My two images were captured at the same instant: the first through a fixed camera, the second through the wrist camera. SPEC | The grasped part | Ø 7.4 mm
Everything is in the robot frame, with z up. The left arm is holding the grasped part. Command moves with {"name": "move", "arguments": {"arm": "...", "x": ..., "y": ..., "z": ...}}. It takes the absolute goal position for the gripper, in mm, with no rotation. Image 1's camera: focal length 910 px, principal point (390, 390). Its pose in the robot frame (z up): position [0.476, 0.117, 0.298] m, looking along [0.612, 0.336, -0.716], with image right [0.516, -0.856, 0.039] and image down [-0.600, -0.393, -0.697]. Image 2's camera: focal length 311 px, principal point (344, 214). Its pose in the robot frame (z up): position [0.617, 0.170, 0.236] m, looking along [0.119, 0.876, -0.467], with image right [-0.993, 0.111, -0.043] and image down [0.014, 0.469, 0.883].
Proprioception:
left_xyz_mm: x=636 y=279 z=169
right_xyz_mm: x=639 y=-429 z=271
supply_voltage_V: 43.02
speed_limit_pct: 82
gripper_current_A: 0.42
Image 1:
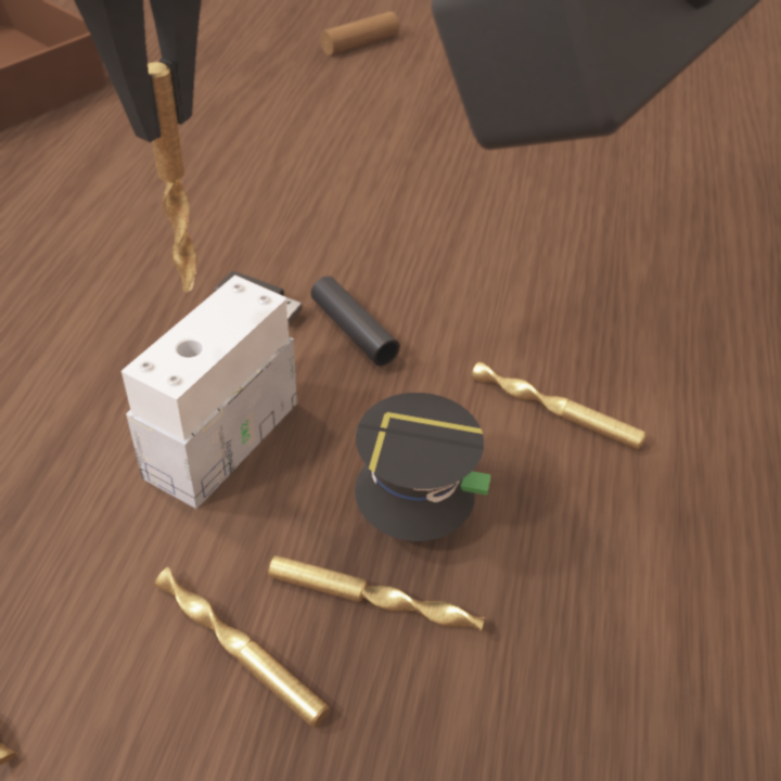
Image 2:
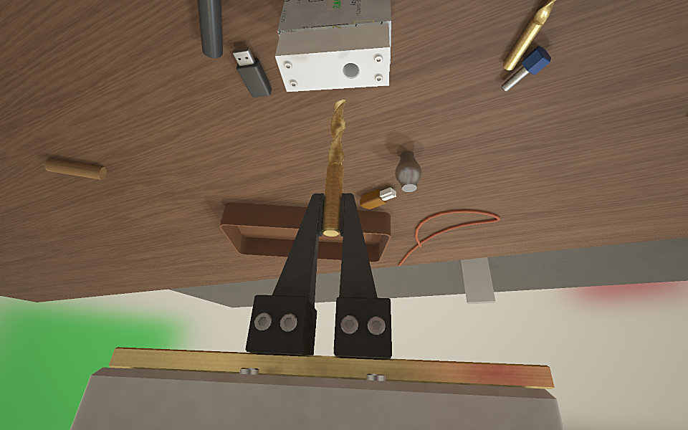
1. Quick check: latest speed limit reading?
82%
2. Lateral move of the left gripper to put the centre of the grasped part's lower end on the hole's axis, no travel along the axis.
{"name": "move", "arguments": {"arm": "left", "x": 631, "y": 278, "z": 169}}
